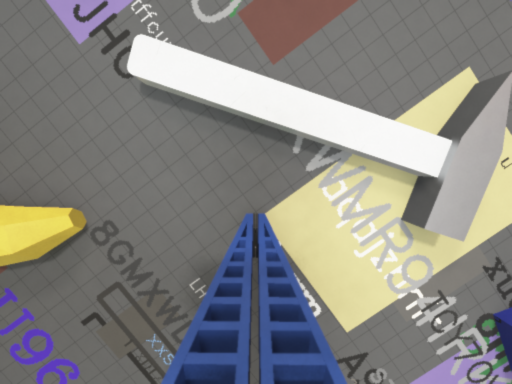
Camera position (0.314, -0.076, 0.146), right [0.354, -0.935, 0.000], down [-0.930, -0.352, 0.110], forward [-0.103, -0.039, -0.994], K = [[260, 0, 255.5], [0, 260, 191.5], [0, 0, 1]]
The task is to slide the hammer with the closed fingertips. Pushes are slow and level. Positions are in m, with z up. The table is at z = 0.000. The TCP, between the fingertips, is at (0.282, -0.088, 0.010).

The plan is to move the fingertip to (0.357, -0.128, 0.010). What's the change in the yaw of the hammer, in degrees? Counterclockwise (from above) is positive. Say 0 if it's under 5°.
-31

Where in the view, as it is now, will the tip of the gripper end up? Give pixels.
(382, 120)

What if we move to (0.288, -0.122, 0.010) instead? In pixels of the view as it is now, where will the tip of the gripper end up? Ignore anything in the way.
(319, 240)

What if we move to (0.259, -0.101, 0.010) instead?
(263, 274)

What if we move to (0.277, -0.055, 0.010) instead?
(195, 215)

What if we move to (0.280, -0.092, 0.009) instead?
(262, 233)

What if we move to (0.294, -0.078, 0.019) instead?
(246, 204)
